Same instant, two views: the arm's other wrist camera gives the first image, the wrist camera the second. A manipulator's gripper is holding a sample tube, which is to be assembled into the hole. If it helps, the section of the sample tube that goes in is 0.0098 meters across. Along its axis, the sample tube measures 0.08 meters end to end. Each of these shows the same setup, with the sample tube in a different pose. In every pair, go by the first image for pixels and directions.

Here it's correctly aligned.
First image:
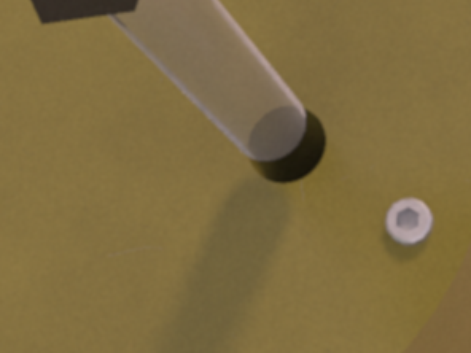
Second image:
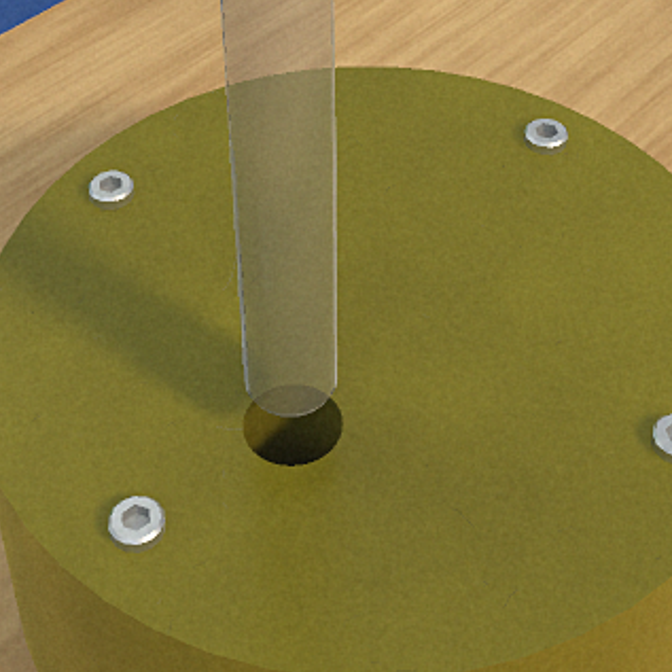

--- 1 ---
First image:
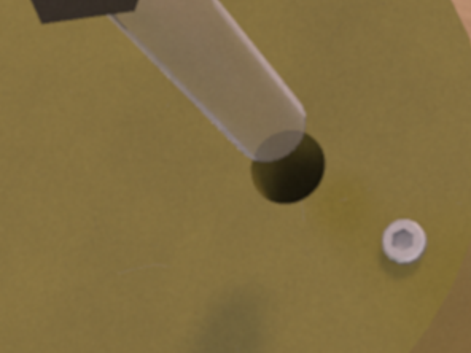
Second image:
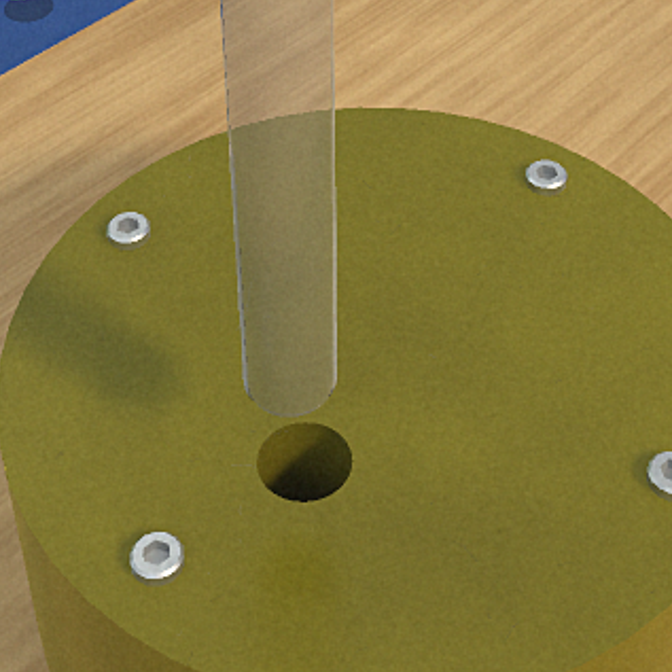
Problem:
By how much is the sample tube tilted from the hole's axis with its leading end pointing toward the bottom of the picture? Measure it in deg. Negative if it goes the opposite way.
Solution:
0

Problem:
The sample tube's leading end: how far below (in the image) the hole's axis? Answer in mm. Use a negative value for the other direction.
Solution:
0.6

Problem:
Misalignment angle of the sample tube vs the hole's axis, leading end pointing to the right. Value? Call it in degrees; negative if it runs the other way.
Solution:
0
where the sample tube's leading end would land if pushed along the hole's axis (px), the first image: [307, 168]
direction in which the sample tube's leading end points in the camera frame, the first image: [0.39, 0.43, 0.82]

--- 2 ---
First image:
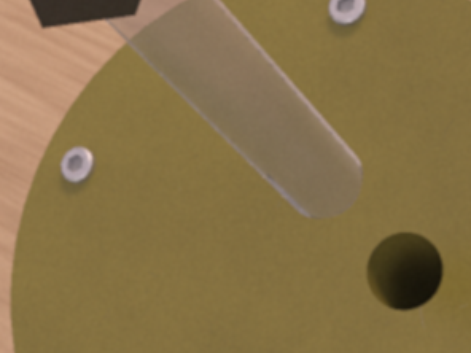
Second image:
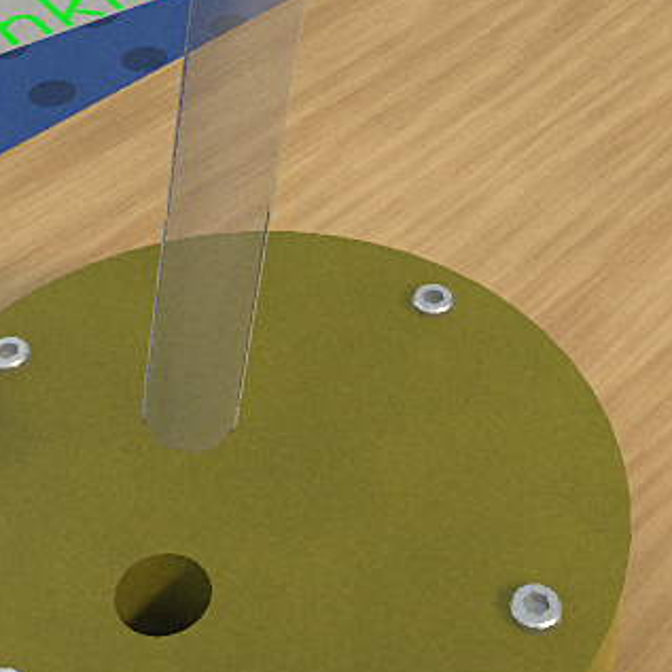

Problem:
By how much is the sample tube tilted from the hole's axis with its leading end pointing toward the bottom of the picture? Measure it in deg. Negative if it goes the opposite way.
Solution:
9

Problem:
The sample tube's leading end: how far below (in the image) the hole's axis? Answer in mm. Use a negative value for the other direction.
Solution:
-4.3

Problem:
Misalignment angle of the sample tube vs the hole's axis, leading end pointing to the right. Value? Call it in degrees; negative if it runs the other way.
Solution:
2
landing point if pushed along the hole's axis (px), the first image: [396, 240]
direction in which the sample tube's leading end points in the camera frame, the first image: [0.49, 0.52, 0.70]
